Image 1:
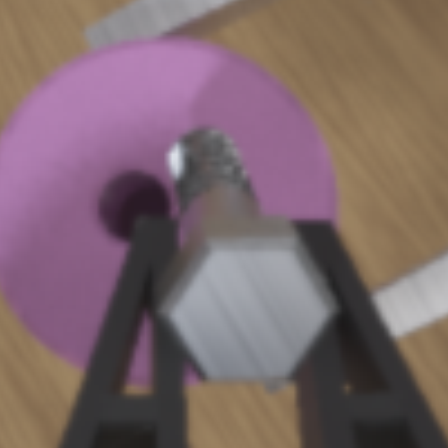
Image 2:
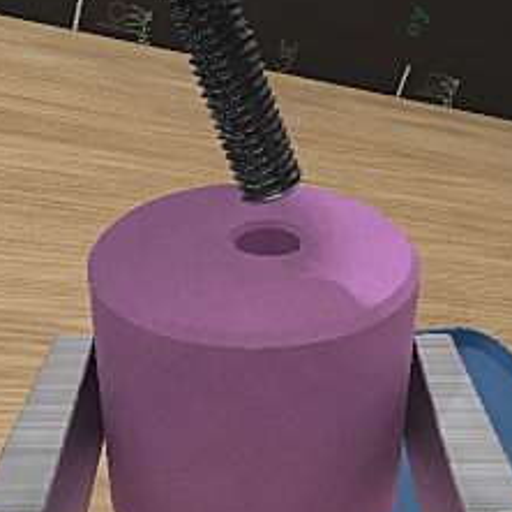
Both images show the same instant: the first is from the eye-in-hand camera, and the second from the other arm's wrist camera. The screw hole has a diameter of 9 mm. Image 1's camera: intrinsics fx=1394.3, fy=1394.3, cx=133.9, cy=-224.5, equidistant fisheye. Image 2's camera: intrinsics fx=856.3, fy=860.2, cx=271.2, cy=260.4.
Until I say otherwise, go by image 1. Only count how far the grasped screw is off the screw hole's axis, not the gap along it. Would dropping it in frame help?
Yes
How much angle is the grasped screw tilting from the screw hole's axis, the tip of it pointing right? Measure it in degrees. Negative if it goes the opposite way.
-5
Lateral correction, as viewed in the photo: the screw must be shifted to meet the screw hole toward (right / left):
Left
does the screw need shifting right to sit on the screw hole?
no
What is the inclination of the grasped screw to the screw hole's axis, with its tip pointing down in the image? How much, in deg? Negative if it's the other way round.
-20
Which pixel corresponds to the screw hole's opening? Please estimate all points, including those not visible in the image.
(134, 206)
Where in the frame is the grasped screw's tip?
(203, 158)
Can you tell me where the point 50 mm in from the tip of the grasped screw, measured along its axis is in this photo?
(249, 311)
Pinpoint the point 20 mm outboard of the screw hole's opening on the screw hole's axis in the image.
(120, 195)
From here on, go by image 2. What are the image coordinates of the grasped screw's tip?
(273, 190)
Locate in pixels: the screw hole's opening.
(268, 237)
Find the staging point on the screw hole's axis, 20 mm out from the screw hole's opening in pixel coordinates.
(269, 92)
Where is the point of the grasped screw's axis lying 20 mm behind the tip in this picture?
(212, 26)
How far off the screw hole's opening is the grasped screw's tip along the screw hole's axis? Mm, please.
11.3 mm
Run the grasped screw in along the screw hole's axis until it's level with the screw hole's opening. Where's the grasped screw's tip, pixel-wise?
(272, 273)
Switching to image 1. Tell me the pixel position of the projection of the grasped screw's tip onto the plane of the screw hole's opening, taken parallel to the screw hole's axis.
(206, 167)
